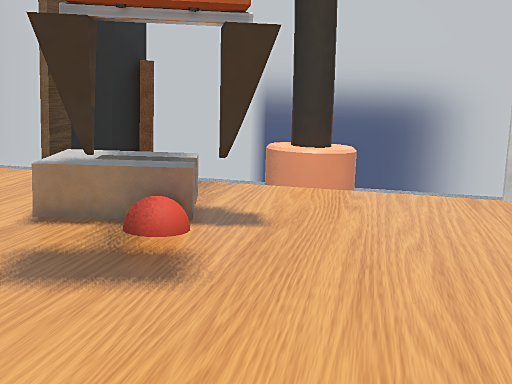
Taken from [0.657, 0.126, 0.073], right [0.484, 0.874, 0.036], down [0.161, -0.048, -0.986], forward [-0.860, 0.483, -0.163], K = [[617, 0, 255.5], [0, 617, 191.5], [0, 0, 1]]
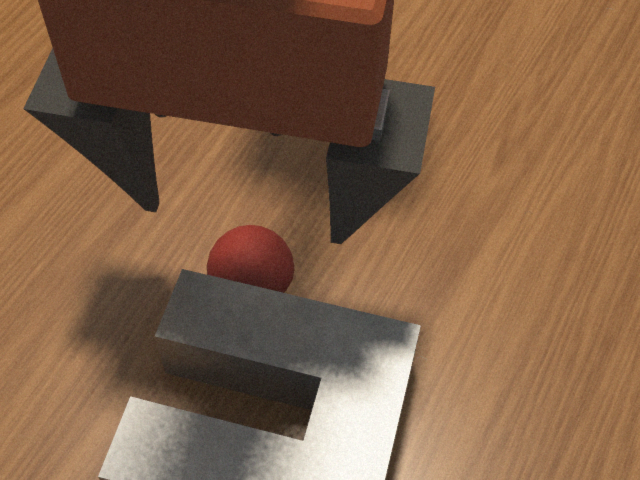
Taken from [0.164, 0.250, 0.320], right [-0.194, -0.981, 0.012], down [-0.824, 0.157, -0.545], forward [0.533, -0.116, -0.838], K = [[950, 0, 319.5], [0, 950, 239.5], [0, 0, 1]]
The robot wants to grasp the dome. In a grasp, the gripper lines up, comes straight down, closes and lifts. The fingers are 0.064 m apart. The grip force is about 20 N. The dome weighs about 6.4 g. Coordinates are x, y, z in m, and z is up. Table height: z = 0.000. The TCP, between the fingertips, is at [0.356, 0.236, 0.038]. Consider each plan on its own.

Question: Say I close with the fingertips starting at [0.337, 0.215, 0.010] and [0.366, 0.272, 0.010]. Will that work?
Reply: No

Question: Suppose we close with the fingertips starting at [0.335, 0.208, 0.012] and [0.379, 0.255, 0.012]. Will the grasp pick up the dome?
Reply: No

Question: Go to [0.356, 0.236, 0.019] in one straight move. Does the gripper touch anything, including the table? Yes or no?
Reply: No

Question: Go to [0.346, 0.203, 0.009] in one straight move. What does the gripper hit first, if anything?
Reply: The dome

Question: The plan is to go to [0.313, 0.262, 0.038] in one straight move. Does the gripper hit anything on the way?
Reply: No.
